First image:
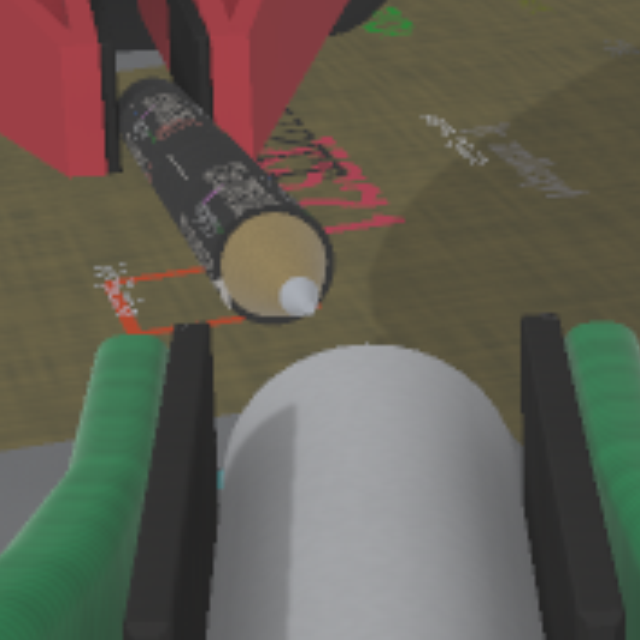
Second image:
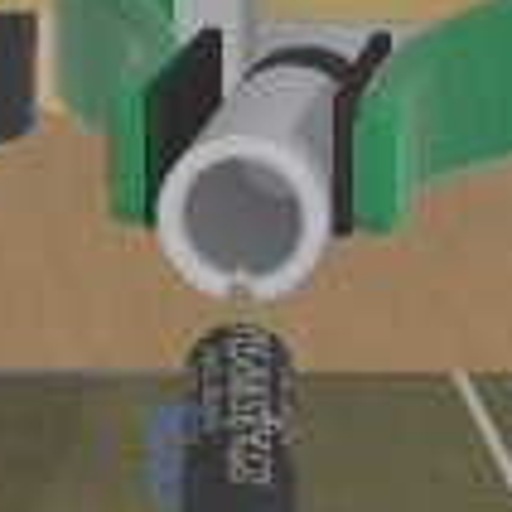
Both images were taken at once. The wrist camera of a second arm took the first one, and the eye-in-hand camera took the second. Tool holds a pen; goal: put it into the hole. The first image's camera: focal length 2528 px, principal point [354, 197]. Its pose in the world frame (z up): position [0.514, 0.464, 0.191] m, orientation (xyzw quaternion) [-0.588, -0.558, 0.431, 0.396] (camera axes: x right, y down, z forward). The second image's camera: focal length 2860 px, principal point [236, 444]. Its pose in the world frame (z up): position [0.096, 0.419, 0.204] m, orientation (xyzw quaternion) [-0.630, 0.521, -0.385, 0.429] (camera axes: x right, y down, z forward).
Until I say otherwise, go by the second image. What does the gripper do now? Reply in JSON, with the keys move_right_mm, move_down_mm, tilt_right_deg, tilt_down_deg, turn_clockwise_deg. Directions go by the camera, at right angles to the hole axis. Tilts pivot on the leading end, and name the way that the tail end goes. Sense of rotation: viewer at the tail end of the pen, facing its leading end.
{"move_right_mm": -3.9, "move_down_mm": 1.4, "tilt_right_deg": -9, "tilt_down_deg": -11, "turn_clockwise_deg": 0}
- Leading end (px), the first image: [308, 308]
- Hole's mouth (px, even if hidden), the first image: [370, 476]
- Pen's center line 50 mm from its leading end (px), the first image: [230, 211]
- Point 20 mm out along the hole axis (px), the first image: [366, 350]
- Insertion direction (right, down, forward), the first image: [0.01, 0.32, -0.95]
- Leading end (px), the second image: [239, 272]
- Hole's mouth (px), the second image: [240, 221]
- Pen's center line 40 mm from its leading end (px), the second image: [239, 491]
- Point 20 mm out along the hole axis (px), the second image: [206, 272]
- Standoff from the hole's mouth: 24.5 mm
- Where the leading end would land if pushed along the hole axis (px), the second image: [278, 208]
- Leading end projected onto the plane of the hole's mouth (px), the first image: [303, 456]
